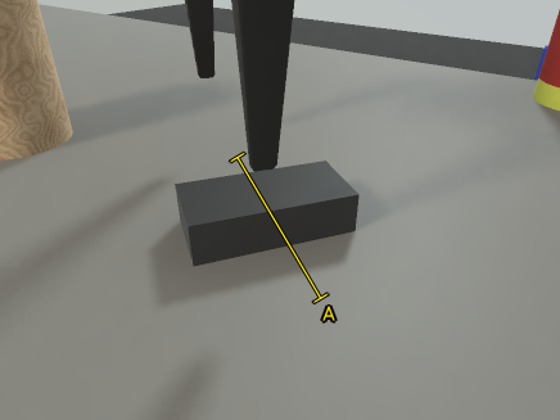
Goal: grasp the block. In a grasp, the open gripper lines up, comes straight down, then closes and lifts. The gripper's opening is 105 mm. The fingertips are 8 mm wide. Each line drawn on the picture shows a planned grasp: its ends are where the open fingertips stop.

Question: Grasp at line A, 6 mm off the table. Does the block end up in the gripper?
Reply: Yes
